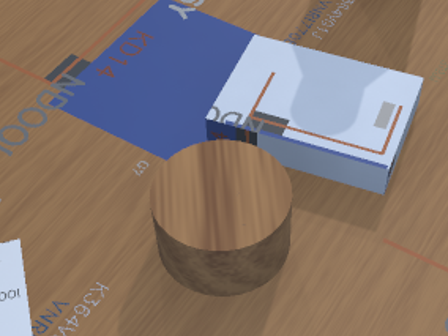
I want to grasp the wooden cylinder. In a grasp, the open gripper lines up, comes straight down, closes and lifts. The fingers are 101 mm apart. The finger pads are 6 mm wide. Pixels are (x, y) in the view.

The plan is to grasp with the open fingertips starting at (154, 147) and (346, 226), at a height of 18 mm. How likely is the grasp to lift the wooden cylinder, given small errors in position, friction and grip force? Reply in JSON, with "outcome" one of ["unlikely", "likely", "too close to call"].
{"outcome": "too close to call"}
